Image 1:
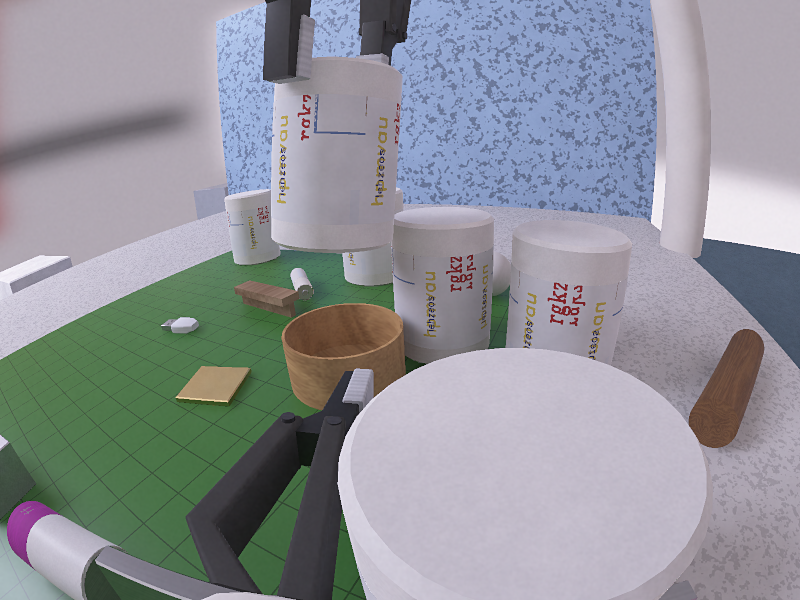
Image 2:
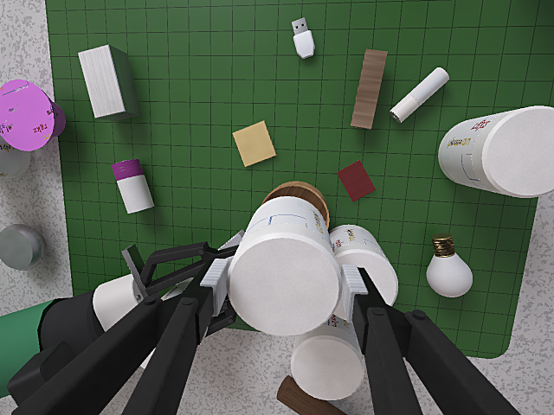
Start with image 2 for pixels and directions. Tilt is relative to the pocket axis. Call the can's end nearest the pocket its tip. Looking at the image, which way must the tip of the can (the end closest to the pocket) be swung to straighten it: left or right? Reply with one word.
right
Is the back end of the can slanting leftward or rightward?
It slants rightward.
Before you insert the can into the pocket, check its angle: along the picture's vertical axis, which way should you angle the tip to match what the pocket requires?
Down
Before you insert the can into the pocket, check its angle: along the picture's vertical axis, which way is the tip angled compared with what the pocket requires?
Up
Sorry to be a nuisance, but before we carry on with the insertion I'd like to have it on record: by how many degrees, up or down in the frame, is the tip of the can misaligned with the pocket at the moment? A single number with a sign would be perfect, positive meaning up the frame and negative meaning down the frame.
+4.7°
